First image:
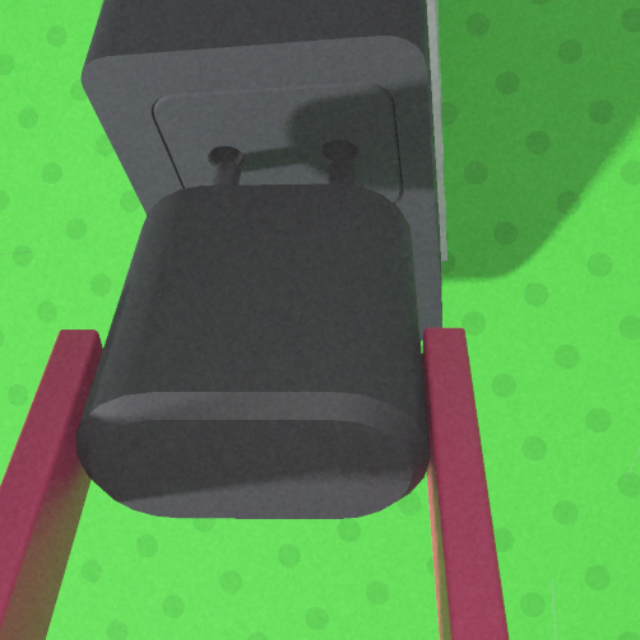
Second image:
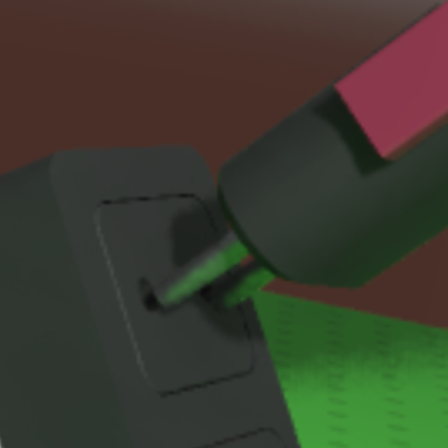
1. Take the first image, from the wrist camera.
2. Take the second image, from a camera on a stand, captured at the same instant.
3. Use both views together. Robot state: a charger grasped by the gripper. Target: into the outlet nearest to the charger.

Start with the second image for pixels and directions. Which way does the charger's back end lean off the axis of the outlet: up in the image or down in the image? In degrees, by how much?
Up, 16 deg
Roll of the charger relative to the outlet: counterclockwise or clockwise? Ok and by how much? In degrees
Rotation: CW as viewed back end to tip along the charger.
Clockwise, 6 deg
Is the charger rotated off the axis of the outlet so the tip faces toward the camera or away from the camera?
Toward
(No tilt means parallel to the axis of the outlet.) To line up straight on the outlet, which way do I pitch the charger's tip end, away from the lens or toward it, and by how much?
Away from the lens, 5°
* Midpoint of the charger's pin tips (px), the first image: [284, 169]
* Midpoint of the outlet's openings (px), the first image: [282, 156]
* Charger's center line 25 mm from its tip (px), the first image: [274, 263]
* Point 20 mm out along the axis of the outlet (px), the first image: [272, 254]
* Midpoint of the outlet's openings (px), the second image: [178, 290]
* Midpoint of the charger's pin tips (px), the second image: [188, 301]
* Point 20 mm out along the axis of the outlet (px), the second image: [290, 251]
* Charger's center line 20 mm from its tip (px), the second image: [288, 230]
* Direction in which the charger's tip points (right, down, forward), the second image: [-0.68, 0.57, 0.46]
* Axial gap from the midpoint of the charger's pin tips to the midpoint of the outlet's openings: 1.0 mm
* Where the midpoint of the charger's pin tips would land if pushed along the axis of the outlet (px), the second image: [183, 303]
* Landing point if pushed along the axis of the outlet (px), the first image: [285, 164]
